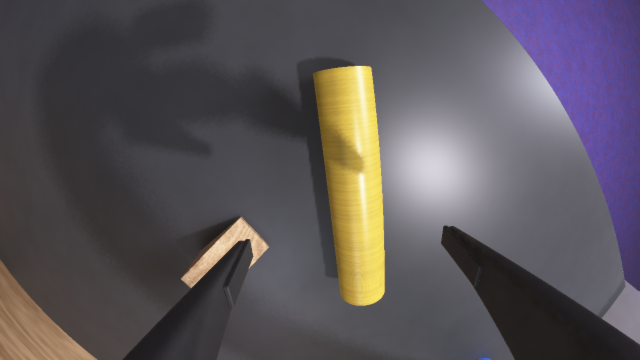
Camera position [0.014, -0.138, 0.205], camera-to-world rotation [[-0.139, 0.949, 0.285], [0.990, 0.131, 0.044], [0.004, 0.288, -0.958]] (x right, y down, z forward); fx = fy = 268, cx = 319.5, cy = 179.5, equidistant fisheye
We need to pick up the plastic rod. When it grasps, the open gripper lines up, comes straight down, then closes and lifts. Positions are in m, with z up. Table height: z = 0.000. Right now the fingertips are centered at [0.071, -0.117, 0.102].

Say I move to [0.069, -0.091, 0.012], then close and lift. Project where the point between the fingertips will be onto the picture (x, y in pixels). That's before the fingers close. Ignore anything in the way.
[369, 184]

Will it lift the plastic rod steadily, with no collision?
Yes.

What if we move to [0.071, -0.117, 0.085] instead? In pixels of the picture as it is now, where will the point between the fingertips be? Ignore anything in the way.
[346, 226]

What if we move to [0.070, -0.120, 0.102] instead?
[343, 240]

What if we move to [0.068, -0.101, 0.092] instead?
[380, 229]

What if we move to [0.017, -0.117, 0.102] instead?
[372, 118]
